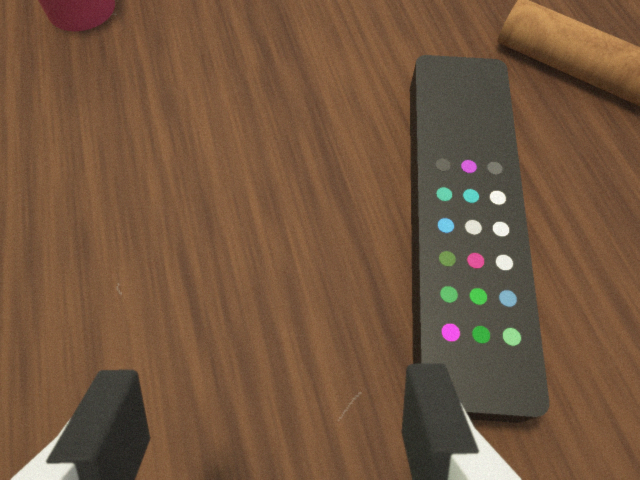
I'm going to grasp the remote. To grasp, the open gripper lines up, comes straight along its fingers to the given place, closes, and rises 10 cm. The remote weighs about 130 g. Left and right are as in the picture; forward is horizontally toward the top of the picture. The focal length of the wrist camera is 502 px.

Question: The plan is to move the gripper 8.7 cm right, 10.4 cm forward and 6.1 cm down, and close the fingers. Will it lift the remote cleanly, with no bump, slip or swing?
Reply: Yes.

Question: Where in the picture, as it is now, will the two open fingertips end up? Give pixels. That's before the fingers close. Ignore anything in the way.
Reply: (410, 186) and (554, 184)

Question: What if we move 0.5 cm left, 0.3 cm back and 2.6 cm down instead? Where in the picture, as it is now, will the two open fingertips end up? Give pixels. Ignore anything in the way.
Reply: (151, 430) and (373, 425)

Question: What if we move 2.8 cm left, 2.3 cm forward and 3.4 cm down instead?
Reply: (101, 349) and (299, 345)

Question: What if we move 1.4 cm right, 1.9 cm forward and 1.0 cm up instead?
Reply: (200, 321) and (458, 316)

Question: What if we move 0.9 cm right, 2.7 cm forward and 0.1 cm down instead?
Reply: (194, 307) and (429, 303)

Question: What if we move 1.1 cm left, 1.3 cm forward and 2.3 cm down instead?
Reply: (139, 373) and (354, 368)

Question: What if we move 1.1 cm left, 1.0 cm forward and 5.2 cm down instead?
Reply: (163, 397) and (348, 393)

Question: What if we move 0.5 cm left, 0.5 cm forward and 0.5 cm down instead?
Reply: (135, 388) and (381, 383)

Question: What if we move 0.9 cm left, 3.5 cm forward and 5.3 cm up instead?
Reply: (42, 174) and (386, 170)
